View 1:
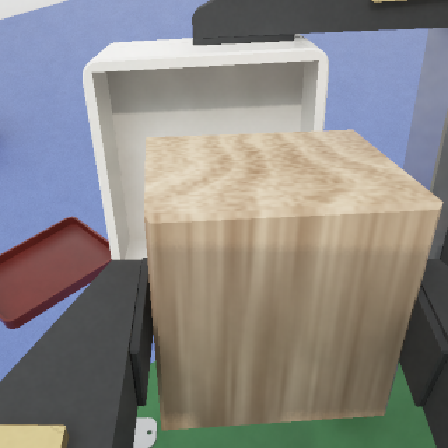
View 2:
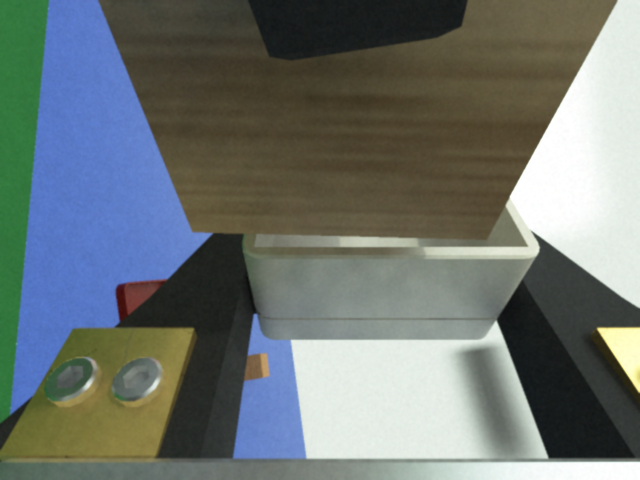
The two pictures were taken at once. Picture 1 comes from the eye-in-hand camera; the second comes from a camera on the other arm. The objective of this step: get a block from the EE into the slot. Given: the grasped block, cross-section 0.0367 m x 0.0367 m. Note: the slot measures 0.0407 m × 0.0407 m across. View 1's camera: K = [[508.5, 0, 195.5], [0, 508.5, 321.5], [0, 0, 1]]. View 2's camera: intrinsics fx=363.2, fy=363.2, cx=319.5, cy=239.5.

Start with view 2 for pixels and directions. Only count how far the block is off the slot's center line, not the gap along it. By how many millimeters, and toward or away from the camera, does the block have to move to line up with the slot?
7.9 mm away from the camera.
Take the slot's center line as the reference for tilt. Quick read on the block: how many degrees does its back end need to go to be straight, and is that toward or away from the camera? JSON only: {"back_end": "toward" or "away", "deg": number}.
{"back_end": "away", "deg": 5}
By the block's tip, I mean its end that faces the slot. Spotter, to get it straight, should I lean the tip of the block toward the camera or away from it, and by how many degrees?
Toward the camera, 5°
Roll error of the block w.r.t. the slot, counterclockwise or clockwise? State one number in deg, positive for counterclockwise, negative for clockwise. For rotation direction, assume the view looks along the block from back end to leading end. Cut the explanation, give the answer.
-2
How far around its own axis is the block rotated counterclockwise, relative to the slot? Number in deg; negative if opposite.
-2
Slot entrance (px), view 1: (208, 177)
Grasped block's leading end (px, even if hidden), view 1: (245, 228)
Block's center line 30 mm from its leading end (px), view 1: (276, 313)
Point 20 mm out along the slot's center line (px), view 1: (209, 218)
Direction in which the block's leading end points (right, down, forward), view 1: [-0.07, -0.57, 0.82]
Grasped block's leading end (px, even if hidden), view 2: (338, 151)
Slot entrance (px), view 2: (376, 168)
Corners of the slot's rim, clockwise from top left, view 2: (277, 118), (456, 118), (528, 246), (254, 246)
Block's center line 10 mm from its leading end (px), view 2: (341, 90)
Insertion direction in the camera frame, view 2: [0.00, 0.71, 0.71]
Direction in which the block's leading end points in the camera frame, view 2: [0.00, 0.64, 0.77]
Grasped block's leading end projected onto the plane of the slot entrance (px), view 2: (336, 191)
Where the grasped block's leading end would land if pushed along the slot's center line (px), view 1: (243, 212)
